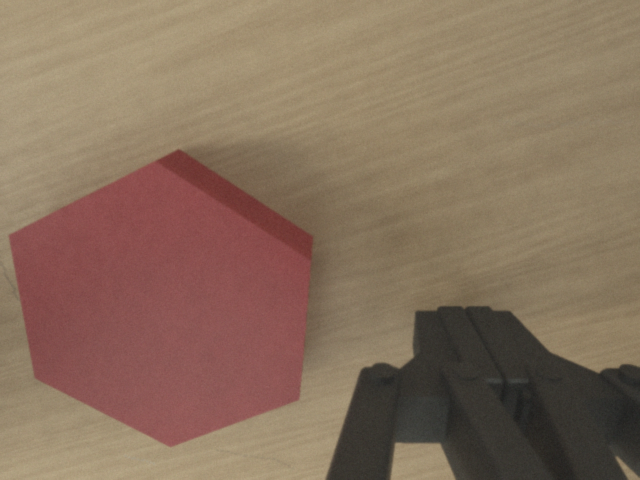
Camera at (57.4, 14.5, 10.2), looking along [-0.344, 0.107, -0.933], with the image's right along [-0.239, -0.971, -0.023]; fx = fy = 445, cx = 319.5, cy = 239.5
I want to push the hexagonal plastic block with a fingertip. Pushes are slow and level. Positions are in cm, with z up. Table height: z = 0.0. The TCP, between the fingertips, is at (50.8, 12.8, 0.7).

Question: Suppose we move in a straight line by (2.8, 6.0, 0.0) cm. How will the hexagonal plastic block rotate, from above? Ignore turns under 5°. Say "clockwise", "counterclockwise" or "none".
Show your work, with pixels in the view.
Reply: The push goes from (461, 329) to (192, 281).
In the view, it goes mostly left.
The center of mass is at (174, 307).
The push's line passes above the center of mass.
Pushing left, above the center of mass, turns it counterclockwise.
Answer: counterclockwise

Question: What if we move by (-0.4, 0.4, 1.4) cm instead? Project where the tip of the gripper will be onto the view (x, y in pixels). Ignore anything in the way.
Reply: (462, 383)
